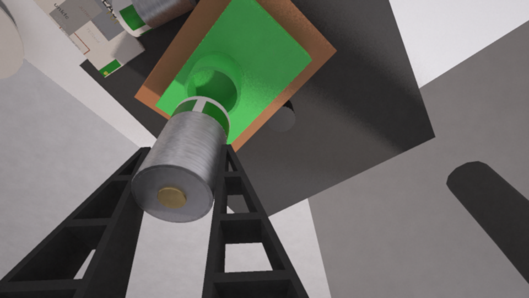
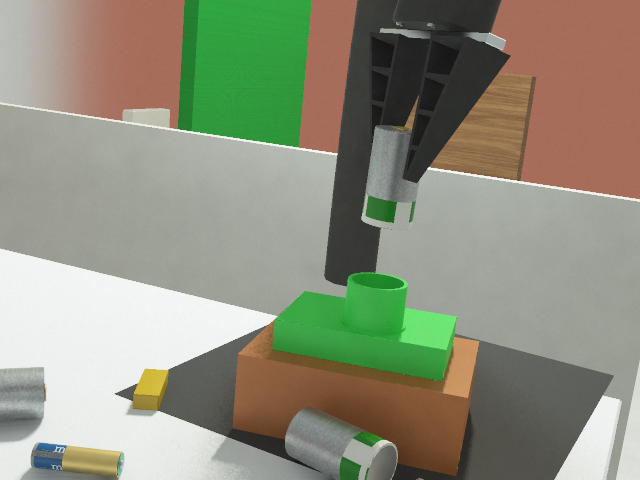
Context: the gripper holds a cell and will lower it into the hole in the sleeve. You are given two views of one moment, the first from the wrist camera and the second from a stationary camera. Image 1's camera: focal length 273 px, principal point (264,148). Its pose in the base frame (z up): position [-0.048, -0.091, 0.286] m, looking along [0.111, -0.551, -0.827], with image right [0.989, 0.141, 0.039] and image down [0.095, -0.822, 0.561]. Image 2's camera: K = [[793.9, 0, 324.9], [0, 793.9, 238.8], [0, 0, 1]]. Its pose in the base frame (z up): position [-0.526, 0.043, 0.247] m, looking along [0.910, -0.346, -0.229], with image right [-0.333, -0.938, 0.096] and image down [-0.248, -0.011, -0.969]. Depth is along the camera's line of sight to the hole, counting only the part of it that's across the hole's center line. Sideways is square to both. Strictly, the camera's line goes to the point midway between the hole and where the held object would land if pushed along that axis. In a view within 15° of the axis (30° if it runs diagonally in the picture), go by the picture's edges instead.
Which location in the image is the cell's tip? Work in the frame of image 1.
(202,122)
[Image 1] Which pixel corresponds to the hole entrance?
(212,94)
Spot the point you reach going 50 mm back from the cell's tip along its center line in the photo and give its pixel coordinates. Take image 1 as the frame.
(179,178)
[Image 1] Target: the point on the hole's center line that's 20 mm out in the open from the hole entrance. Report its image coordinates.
(208,106)
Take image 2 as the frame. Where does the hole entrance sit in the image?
(377,281)
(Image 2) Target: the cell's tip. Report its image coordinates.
(386,222)
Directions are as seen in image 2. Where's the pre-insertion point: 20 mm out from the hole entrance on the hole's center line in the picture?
(381,251)
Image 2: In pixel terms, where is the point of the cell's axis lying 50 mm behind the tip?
(398,146)
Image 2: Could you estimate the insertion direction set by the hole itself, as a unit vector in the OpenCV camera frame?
[-0.10, 0.97, 0.23]
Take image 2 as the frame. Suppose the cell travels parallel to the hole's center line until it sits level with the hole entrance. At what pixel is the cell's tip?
(379,281)
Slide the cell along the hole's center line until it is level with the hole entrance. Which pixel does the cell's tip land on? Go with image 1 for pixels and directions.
(210,95)
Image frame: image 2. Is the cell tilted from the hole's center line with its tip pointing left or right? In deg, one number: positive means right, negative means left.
-2
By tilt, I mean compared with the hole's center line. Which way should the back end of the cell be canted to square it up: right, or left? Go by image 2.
It should be canted left.
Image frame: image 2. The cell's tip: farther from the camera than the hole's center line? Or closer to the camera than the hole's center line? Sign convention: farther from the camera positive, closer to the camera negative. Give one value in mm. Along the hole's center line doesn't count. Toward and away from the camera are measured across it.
-0.8
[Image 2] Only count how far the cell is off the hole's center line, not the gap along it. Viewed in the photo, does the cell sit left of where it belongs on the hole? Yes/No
No
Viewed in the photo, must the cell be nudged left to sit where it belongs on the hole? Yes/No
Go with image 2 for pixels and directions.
Yes
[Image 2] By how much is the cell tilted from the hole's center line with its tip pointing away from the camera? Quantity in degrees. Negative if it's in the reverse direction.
2
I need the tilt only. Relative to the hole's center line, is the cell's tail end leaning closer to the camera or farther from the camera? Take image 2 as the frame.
closer
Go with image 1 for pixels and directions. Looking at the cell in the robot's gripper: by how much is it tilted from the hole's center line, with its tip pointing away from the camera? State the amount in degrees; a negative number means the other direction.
-2
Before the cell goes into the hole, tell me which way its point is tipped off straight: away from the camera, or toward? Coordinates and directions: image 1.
Toward
